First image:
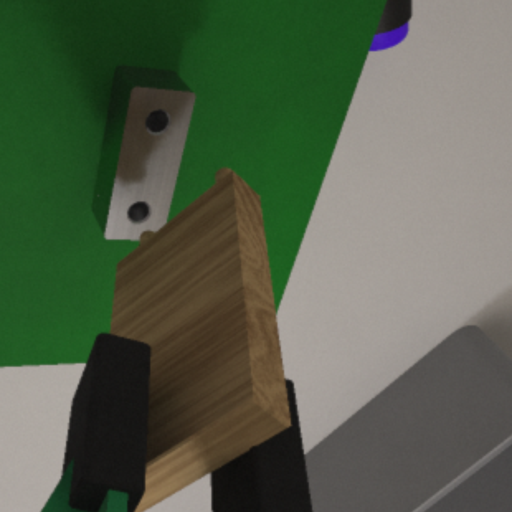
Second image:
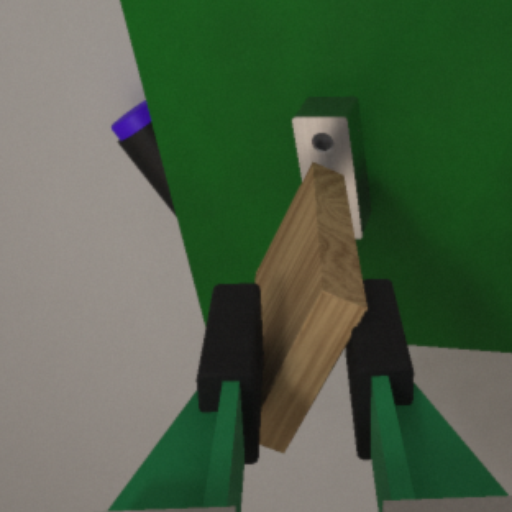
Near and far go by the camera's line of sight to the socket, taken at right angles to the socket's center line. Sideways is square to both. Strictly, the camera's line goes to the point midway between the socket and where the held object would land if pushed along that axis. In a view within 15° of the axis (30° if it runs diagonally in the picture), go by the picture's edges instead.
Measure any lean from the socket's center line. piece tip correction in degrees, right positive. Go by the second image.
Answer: 12
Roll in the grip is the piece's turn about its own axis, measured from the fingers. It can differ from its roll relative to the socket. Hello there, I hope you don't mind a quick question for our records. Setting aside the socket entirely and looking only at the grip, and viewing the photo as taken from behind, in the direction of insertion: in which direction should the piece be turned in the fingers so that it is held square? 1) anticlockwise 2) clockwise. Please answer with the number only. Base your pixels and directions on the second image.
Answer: 1
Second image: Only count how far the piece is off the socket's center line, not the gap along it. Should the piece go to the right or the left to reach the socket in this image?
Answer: The right
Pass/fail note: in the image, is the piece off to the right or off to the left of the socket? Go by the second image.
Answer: Off to the left
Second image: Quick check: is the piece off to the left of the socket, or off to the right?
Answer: It's off to the left.
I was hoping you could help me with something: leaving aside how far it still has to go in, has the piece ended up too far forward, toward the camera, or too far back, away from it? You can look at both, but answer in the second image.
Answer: back
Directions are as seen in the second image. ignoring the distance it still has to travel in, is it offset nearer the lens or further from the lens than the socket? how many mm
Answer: further from the lens, 1.4 mm
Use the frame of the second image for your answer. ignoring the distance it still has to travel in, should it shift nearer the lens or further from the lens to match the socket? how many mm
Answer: nearer the lens, 1.4 mm
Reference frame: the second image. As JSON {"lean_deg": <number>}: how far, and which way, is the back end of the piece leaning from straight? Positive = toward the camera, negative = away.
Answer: {"lean_deg": 15}
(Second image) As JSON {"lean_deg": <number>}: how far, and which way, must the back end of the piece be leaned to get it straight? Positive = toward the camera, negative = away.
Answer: {"lean_deg": -15}
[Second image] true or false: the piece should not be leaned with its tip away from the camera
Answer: true
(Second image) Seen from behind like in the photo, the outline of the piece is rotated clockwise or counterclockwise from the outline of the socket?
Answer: clockwise
